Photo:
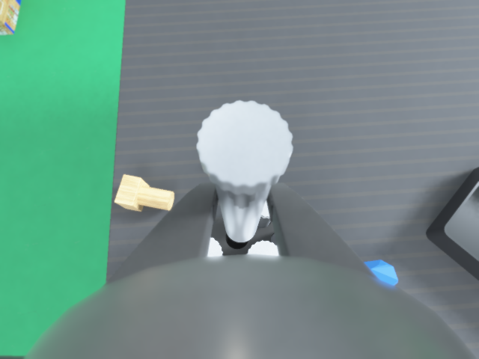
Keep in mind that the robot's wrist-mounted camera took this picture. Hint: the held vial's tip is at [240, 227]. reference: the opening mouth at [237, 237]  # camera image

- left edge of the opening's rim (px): [225, 237]
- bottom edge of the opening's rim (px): [237, 249]
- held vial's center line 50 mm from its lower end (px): [241, 207]
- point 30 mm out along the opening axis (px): [237, 232]
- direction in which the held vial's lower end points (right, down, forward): [0.00, 0.34, 0.94]
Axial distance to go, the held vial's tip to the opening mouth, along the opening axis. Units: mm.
Hard to tell from nearly end-on: roughly 62 to 89 mm. A look from the side would help.
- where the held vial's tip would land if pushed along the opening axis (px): [240, 240]
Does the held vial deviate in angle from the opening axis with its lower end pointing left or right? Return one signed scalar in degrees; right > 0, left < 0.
0
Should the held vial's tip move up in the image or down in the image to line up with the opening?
up
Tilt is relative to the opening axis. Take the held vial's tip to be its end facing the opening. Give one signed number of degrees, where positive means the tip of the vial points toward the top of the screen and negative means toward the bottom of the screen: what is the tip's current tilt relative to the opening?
-2
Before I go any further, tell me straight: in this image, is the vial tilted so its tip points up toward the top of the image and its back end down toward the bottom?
No
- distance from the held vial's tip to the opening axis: 4 mm
